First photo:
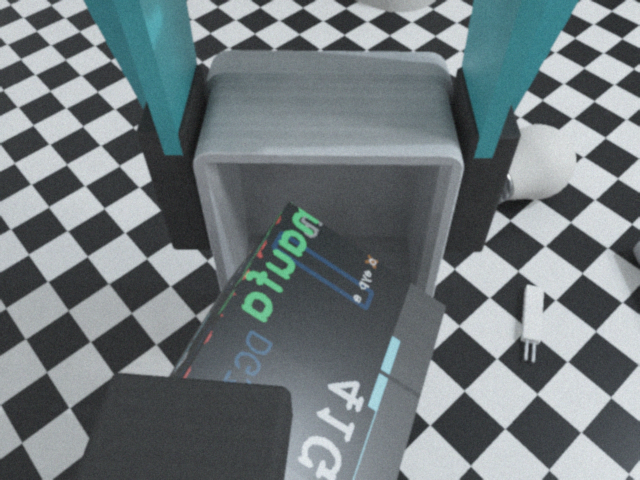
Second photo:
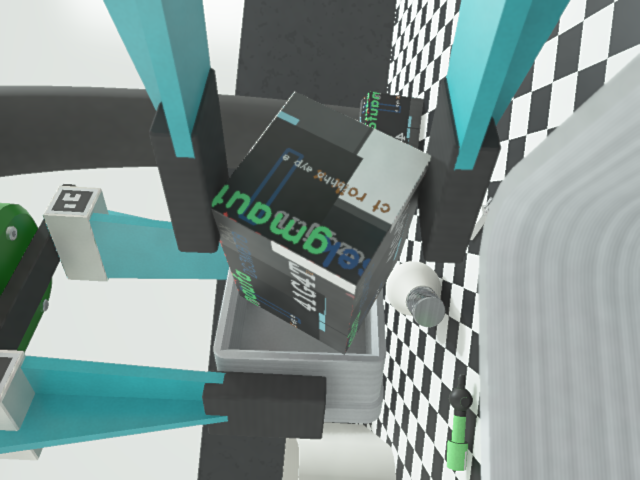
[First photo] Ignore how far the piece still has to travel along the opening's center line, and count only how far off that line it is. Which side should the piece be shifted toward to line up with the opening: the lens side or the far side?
the lens side
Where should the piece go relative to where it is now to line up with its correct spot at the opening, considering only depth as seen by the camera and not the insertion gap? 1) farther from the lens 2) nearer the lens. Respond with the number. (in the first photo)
2
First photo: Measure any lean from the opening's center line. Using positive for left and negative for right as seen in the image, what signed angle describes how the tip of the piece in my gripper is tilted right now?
-20.2°
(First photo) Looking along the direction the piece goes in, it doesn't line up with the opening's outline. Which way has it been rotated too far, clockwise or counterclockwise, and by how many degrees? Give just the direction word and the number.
clockwise 28.1
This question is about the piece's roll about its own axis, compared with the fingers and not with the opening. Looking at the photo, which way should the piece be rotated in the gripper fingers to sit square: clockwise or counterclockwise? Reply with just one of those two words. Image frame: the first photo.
counterclockwise
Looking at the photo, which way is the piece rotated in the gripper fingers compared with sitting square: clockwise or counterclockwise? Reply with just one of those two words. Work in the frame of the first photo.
clockwise
